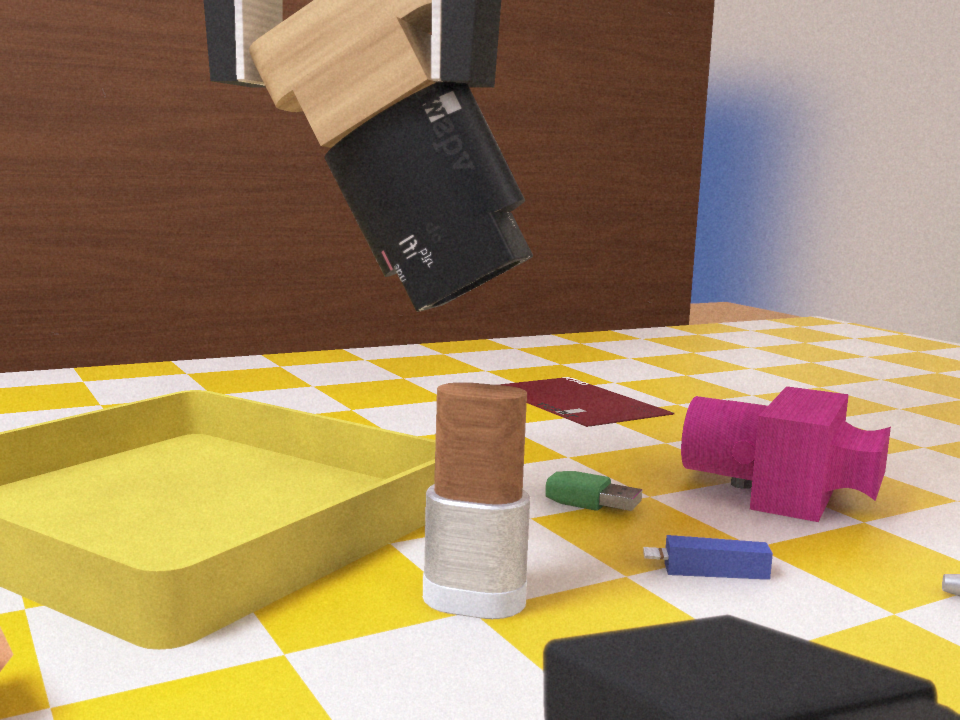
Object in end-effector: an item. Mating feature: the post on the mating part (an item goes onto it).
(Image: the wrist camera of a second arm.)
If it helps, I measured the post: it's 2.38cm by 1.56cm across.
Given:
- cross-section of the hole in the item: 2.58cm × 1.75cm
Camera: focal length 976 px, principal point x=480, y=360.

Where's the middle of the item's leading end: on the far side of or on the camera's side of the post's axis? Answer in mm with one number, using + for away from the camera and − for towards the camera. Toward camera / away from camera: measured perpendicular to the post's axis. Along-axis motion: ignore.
-2.8
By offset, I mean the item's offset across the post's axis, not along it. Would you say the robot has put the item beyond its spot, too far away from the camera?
No
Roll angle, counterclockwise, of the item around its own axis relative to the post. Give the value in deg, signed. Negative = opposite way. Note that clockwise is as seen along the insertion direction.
-2
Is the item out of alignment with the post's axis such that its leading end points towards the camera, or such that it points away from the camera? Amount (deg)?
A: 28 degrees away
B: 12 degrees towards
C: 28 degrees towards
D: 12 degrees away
B
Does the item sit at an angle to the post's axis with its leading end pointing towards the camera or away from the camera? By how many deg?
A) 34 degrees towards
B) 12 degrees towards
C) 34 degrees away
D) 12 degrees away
B
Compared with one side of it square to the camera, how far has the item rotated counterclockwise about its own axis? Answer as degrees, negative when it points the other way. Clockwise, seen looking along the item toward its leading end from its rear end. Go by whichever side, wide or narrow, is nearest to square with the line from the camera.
-17
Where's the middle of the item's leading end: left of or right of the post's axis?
left
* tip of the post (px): x=482, y=390
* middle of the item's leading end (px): x=476, y=283
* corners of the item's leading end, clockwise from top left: x=414, y=312, x=514, y=259, x=534, y=256, x=441, y=306
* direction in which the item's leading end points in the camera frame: [0.45, 0.89, -0.01]
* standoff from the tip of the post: 28.3 mm
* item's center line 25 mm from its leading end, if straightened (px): x=479, y=183
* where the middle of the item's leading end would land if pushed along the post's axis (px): x=472, y=392
